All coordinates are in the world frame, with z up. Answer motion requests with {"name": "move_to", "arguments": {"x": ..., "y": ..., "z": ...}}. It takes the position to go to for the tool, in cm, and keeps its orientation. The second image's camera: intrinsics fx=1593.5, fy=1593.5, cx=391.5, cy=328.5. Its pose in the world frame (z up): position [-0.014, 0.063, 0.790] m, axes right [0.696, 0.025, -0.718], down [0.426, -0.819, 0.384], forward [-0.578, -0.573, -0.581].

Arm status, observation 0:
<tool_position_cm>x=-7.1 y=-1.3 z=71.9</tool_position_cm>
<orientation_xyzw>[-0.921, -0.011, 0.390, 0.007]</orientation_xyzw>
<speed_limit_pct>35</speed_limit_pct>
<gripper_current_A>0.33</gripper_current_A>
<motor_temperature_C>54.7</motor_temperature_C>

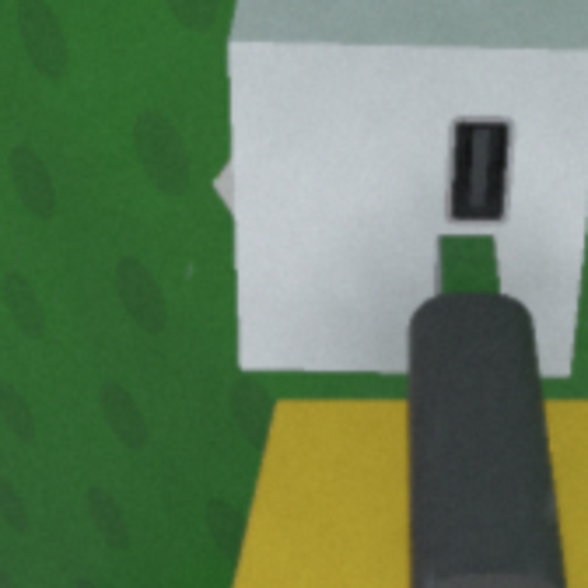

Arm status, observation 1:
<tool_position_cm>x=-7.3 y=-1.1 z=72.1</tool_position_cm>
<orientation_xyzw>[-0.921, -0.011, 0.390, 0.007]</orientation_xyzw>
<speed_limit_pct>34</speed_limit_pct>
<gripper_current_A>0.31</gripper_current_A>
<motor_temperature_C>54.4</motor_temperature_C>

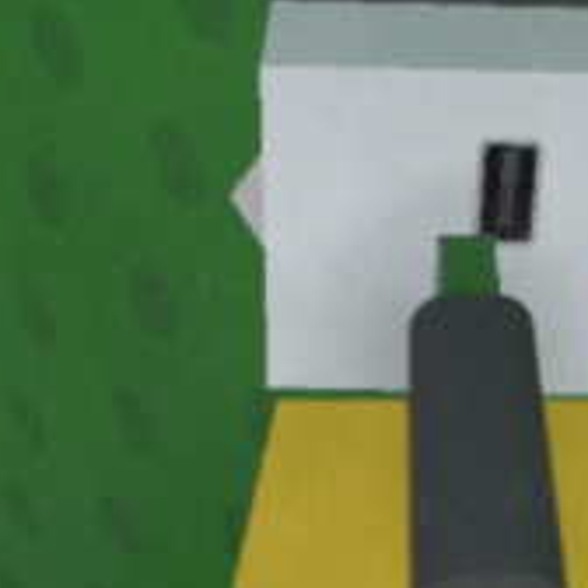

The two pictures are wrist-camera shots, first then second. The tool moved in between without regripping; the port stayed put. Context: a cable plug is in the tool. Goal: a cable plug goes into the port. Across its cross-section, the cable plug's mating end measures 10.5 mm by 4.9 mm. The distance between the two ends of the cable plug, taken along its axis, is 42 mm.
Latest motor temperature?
54.4 C

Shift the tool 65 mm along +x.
{"name": "move_to", "arguments": {"x": -0.8, "y": -1.1, "z": 72.1}}
